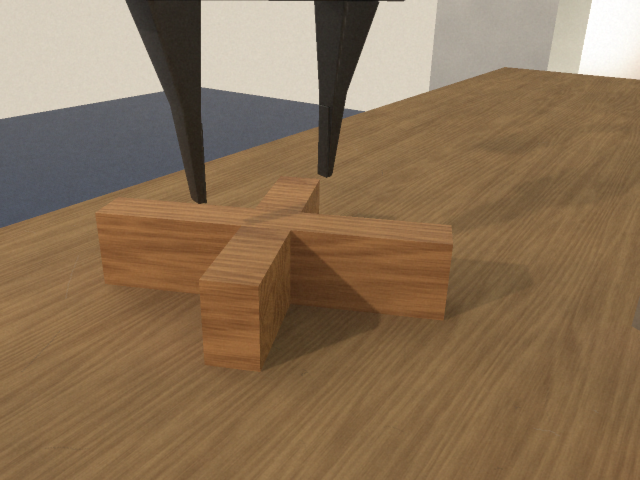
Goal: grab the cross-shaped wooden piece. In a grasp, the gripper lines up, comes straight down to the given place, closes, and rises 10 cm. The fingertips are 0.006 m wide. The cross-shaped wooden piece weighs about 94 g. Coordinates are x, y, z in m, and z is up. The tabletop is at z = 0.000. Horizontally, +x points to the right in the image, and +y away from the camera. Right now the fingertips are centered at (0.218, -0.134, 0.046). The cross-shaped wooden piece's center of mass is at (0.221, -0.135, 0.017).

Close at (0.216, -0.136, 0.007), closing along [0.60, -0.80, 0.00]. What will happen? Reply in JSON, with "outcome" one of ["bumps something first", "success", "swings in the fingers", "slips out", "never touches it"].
{"outcome": "success"}
